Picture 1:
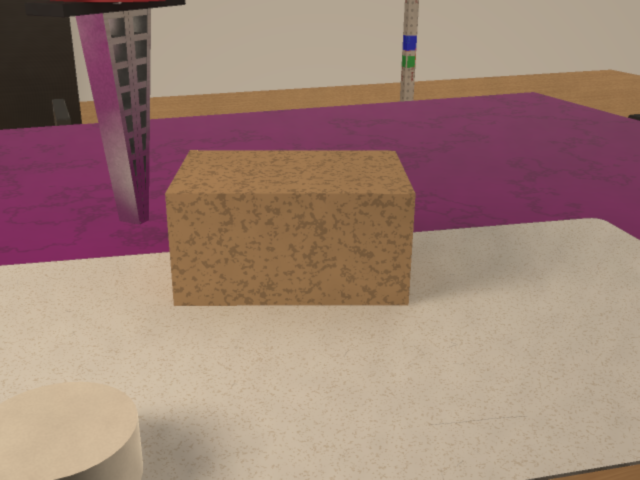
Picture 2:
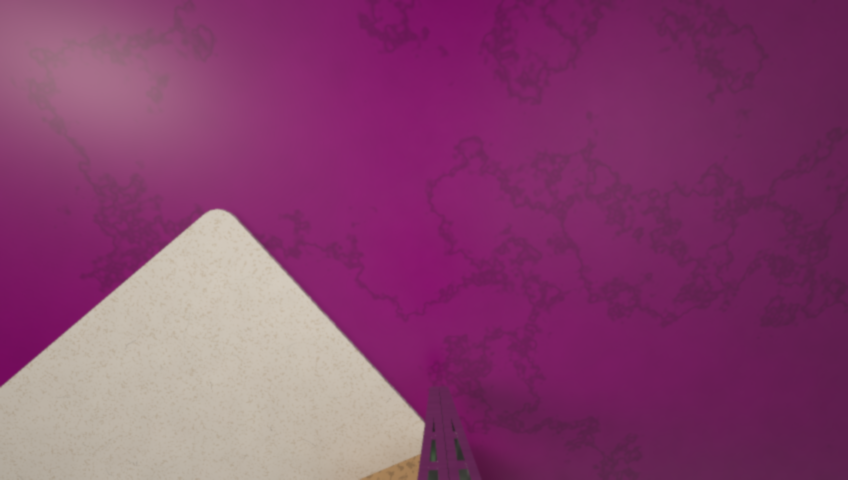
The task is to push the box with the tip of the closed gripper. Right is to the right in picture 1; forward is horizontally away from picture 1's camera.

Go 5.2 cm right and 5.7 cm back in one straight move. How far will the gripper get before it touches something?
About 3.8 cm
